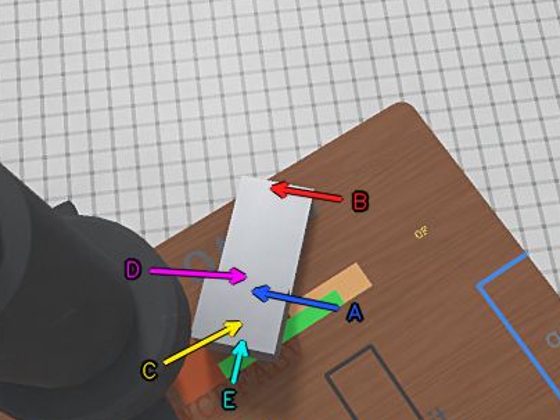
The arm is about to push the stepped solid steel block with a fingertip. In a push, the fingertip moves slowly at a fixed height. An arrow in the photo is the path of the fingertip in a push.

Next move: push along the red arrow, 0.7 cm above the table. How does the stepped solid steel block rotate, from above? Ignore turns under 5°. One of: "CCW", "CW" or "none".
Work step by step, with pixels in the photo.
The push goes from (340, 199) to (273, 188).
In the photo, it goes mostly left.
The center of mass is at (253, 286). Projected to the push's height, it's at (254, 290).
The push's line passes above the center of mass.
Pushing left, above the center of mass, turns it counterclockwise.
Answer: CCW
